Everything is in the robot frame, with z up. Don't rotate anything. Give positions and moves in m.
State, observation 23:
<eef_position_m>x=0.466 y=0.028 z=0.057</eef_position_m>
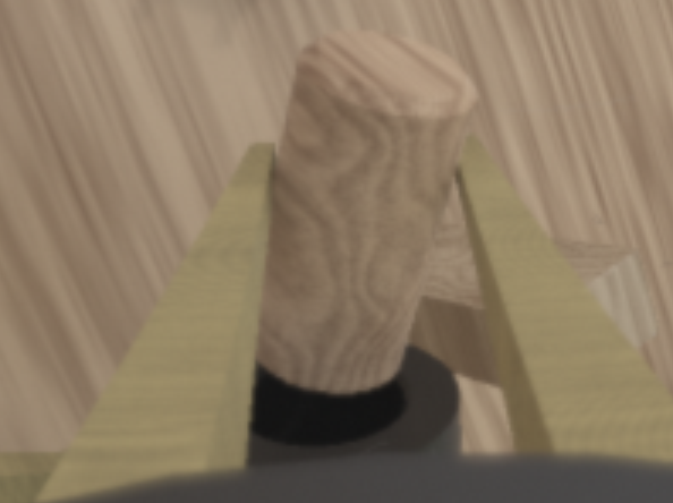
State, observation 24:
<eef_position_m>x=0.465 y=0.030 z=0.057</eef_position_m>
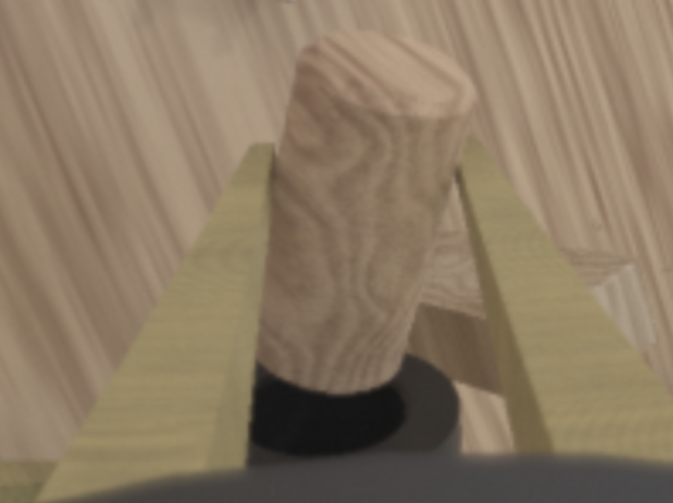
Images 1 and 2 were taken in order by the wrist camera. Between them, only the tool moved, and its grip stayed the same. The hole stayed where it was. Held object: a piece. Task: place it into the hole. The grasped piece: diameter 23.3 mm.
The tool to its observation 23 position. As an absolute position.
x=0.466 y=0.028 z=0.057
